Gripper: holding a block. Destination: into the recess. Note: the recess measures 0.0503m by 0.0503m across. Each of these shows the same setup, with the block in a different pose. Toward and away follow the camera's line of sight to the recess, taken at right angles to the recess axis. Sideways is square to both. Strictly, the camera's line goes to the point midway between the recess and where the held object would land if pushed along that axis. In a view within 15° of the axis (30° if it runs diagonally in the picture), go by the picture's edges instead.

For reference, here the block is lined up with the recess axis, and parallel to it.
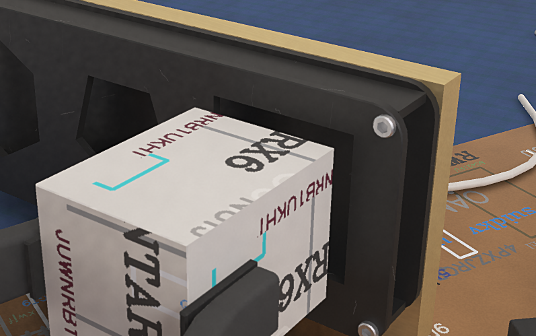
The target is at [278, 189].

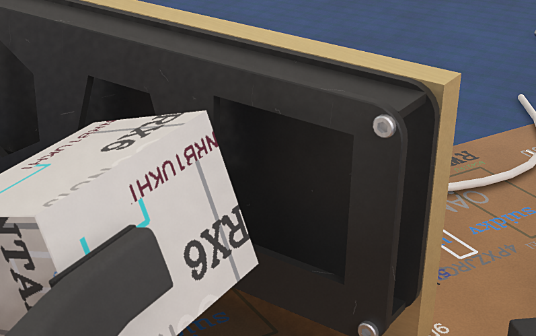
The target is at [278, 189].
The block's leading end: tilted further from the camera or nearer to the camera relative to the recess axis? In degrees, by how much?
nearer, 3.1°
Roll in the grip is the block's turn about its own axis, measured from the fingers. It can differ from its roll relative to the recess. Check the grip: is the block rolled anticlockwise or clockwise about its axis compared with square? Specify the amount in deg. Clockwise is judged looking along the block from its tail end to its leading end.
clockwise, 1.0°

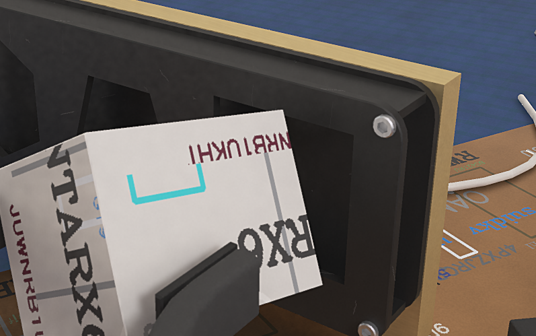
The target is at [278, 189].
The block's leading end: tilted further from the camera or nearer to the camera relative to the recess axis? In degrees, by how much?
nearer, 2.2°
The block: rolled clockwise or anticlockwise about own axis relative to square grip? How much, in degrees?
anticlockwise, 28.3°

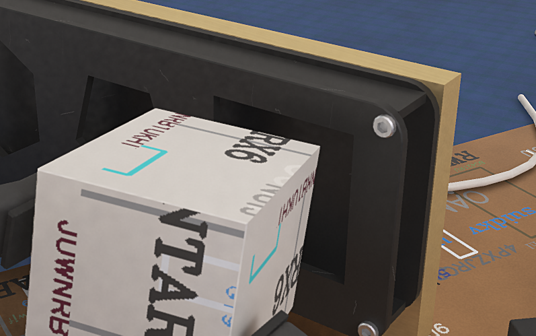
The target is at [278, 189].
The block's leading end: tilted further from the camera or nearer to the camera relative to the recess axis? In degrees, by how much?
further, 18.8°
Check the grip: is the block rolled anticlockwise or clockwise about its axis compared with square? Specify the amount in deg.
anticlockwise, 16.4°

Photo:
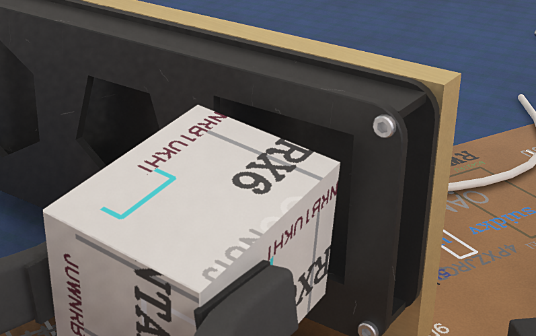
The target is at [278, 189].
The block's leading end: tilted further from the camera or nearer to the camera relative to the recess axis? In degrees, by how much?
nearer, 4.0°
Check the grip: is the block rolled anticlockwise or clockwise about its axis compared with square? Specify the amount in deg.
clockwise, 16.0°

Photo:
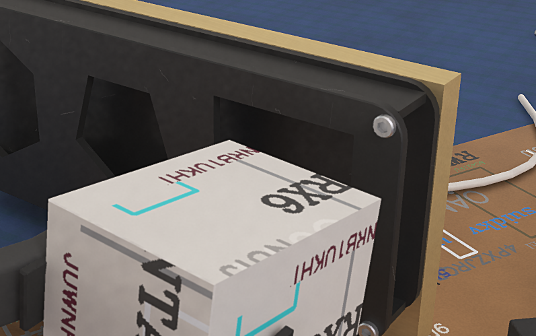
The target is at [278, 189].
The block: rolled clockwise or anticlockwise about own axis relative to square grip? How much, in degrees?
anticlockwise, 7.0°

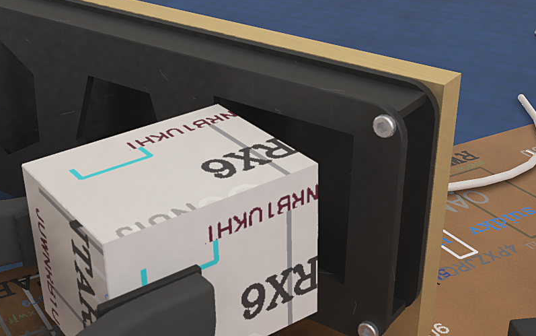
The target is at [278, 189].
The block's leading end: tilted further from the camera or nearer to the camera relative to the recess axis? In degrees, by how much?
nearer, 16.4°
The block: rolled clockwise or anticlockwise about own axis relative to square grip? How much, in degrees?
0.0°

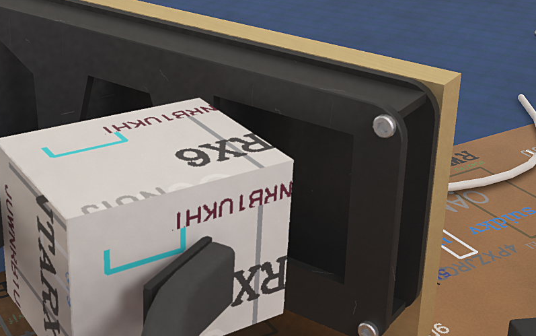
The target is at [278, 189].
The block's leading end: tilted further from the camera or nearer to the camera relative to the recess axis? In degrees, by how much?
nearer, 14.7°
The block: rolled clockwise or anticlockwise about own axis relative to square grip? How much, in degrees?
clockwise, 0.1°
